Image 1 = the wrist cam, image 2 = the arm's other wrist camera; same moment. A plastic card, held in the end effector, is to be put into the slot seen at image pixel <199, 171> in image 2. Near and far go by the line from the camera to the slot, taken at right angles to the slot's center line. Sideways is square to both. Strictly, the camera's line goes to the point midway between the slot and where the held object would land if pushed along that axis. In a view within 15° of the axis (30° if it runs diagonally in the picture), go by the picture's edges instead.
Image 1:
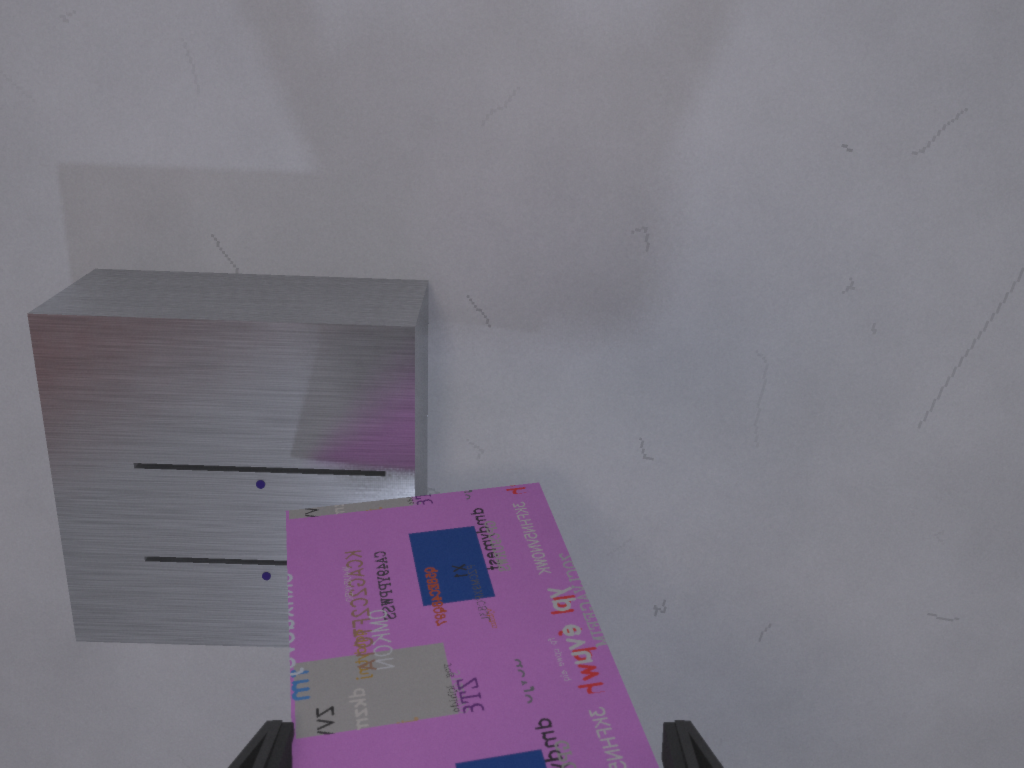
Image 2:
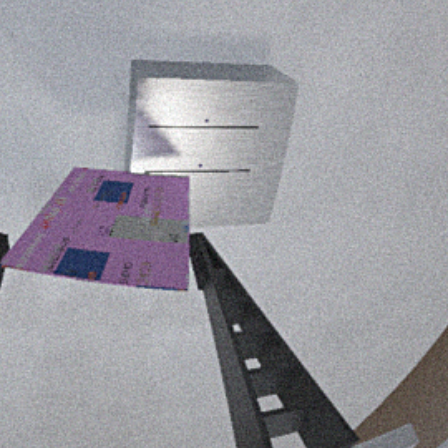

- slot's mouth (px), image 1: (259, 469)
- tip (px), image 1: (415, 497)
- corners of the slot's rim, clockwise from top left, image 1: (138, 463), (380, 470), (380, 476), (138, 468)
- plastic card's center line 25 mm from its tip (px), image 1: (432, 571)
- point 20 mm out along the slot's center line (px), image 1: (236, 514)
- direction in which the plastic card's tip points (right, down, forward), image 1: [-0.21, -0.47, 0.86]
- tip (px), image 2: (131, 172)
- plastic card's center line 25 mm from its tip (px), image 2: (123, 194)
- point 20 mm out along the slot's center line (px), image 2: (209, 192)
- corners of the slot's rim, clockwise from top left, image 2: (146, 170), (249, 169), (248, 171), (146, 172)
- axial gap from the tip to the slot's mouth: 5.8 mm
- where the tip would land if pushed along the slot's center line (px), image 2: (130, 166)
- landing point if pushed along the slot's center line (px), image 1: (417, 484)
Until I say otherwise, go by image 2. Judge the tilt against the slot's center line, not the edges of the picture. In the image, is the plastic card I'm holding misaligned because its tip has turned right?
Yes
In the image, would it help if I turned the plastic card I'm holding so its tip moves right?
No
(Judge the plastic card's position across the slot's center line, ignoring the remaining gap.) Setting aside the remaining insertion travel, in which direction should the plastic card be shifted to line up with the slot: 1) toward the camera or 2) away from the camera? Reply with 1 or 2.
2
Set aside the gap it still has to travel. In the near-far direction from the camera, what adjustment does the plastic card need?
Move it farther from the camera.
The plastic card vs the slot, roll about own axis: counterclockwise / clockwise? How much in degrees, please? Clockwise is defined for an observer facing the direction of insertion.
2° counterclockwise
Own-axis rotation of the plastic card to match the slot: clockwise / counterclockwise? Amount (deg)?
2° clockwise
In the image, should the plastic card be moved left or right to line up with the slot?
Right
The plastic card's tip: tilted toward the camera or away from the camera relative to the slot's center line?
away
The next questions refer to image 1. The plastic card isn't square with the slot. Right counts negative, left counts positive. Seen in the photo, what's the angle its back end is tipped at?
-14°
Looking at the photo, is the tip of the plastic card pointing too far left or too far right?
It's pointing too far left.
